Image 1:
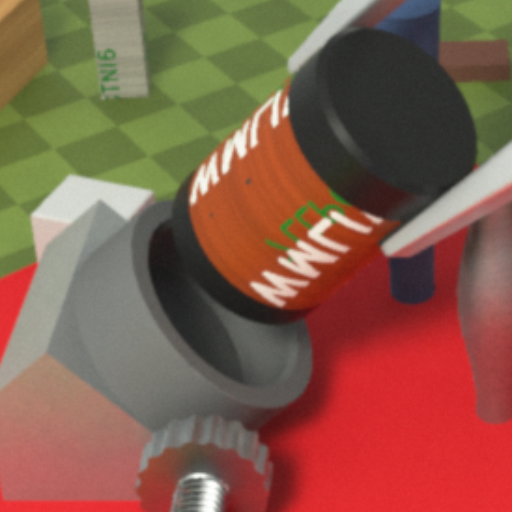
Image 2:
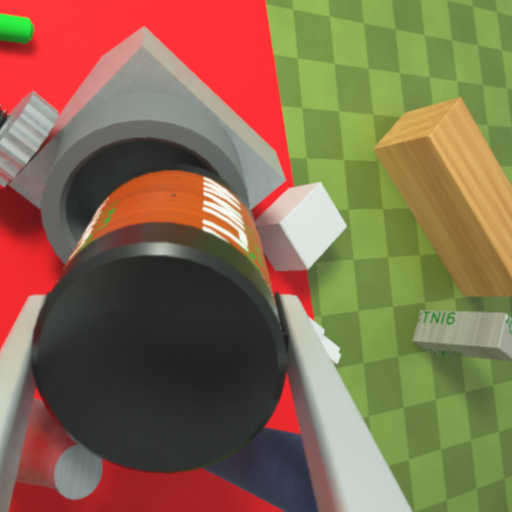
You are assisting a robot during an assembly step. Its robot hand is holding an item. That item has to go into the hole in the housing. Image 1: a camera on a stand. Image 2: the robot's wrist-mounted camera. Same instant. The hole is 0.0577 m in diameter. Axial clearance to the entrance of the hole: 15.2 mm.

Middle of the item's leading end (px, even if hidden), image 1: (248, 245)
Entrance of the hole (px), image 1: (224, 300)
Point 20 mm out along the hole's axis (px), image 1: (269, 264)
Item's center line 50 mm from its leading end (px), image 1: (340, 162)
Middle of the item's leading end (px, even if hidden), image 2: (174, 243)
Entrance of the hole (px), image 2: (145, 215)
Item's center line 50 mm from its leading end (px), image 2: (165, 306)
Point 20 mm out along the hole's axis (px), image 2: (143, 246)
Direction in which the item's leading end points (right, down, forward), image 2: [0.07, -0.26, 0.96]
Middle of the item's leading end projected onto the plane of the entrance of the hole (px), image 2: (173, 220)
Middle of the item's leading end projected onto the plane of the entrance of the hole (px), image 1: (215, 272)
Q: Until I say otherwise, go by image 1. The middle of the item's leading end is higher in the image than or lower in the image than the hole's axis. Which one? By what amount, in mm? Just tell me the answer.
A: Higher, 9 mm
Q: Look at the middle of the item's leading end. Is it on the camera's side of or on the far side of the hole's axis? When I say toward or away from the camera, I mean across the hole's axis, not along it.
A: Far side
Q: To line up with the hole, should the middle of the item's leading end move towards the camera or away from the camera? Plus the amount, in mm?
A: Towards, 6 mm
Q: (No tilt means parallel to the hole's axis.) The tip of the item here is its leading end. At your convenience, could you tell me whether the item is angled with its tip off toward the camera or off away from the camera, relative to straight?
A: Away
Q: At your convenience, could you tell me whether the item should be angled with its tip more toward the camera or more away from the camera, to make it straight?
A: Toward
